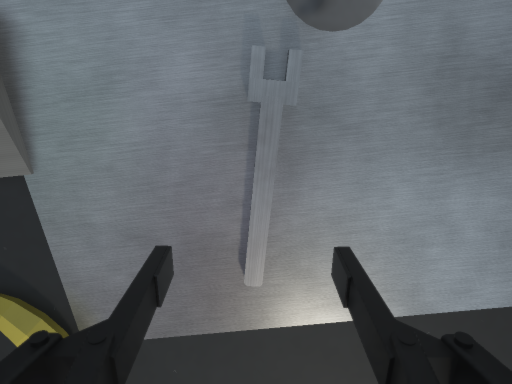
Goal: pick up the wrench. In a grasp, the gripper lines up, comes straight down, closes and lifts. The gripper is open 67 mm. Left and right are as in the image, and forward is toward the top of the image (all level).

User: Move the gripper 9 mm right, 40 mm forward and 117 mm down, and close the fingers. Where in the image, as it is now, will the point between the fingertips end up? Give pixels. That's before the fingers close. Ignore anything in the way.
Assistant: (265, 123)

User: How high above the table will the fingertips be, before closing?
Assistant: 6 mm

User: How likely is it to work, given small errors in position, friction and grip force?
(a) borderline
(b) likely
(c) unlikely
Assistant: b

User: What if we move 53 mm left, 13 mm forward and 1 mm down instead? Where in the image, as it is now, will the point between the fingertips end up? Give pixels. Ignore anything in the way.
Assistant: (123, 232)

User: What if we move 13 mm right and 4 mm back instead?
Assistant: (283, 269)
